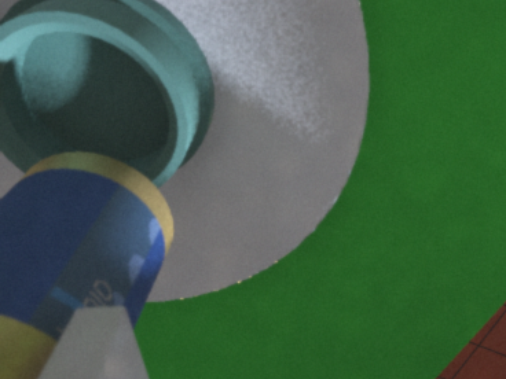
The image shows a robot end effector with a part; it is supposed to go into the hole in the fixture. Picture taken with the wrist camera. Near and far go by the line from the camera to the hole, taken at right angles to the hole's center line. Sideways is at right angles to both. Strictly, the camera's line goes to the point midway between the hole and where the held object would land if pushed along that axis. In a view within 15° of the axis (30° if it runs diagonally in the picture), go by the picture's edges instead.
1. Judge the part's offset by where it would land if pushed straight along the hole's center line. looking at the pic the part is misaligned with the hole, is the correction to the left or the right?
to the left

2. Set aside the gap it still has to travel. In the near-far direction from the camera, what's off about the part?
It's too far from the camera.
